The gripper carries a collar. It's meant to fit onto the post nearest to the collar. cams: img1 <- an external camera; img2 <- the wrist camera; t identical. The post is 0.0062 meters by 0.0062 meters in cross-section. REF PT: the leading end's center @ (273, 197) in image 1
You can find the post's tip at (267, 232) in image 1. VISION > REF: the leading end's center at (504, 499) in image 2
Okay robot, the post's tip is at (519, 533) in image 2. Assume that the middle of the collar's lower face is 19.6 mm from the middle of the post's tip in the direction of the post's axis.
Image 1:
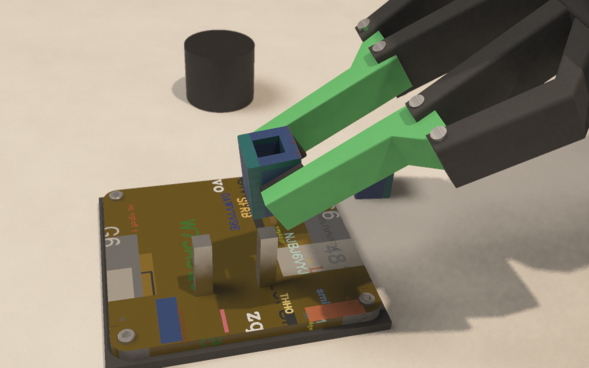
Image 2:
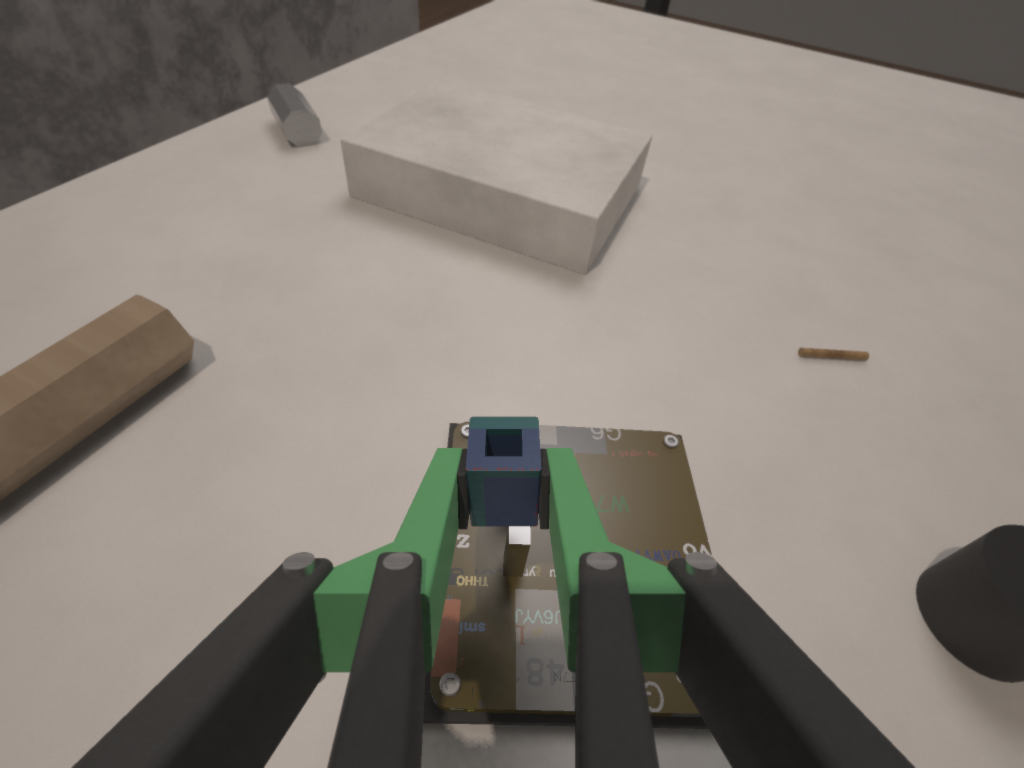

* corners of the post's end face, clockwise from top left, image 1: (257, 228), (274, 226), (278, 237), (260, 239)
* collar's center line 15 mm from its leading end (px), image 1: (270, 163)
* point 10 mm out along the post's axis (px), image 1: (268, 210)
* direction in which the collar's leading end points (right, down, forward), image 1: [0.04, 0.74, 0.67]
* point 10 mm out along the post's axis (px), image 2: (522, 517)
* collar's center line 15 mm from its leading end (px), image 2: (504, 461)
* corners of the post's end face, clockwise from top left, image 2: (508, 523), (530, 524), (530, 544), (508, 543)
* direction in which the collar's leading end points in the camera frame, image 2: [0.00, 0.75, 0.66]
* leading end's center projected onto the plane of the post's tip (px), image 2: (499, 533)
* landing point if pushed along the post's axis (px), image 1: (271, 243)

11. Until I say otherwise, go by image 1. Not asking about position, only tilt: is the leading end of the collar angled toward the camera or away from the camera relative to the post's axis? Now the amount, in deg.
6° away

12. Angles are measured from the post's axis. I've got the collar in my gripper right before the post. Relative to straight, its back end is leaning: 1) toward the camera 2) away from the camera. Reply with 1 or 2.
1

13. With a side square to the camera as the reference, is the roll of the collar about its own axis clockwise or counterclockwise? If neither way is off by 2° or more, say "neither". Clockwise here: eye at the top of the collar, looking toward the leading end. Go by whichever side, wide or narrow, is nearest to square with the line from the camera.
counterclockwise

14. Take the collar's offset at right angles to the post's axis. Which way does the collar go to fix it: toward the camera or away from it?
Away from the camera, 5.5 mm.

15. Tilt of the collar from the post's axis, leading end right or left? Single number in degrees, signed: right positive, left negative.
6

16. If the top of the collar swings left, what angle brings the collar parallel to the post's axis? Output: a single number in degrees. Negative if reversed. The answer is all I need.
-6
